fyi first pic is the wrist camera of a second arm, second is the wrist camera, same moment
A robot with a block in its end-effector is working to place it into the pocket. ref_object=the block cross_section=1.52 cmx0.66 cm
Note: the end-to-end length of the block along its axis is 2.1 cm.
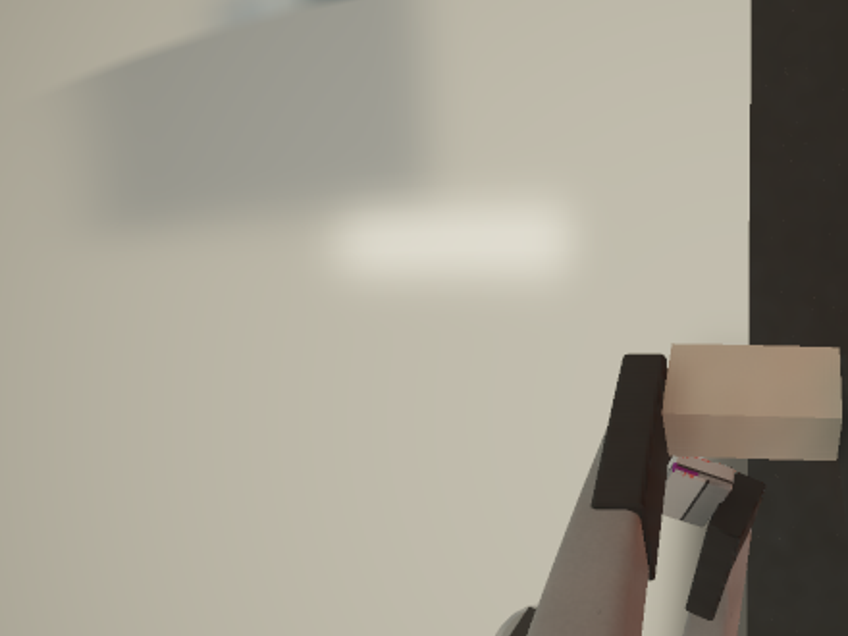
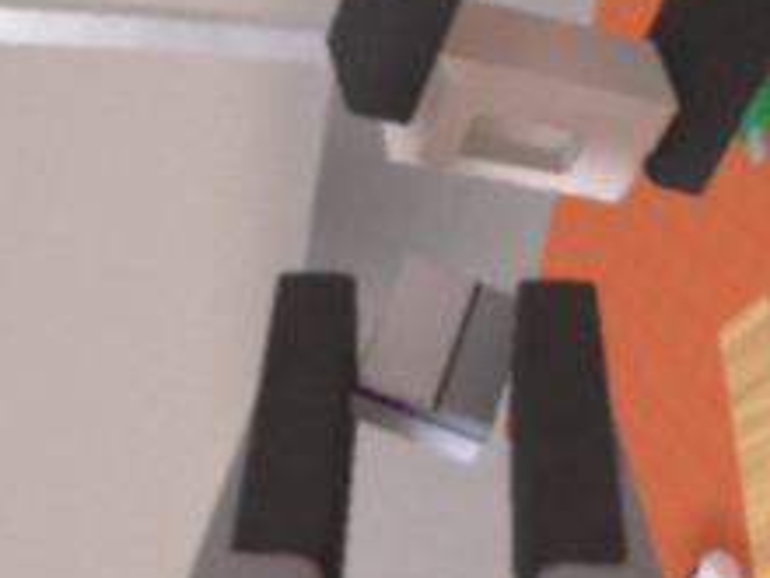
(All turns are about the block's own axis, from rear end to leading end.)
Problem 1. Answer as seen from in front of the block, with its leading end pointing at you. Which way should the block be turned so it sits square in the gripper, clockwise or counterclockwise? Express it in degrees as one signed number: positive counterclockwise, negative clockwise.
-15
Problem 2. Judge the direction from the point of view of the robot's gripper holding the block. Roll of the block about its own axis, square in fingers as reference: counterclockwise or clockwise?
Clockwise
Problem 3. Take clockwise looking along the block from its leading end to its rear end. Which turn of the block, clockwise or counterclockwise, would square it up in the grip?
Clockwise
